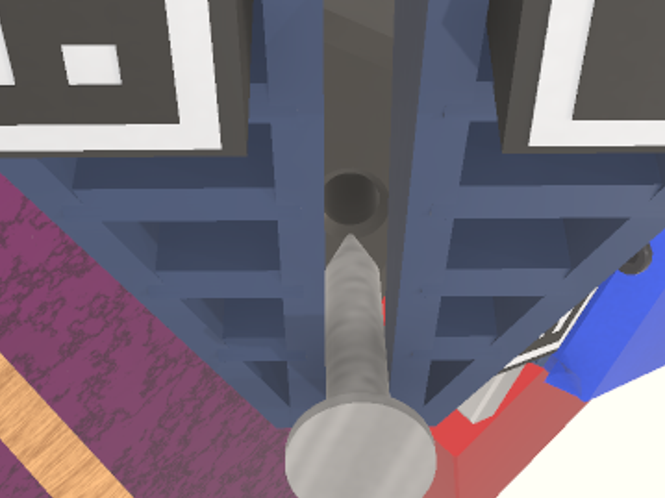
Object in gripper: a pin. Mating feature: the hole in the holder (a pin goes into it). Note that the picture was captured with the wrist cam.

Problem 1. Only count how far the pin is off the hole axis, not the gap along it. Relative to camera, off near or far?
Far

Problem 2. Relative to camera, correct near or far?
Near

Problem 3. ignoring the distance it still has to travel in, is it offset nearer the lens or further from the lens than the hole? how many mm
further from the lens, 1.3 mm
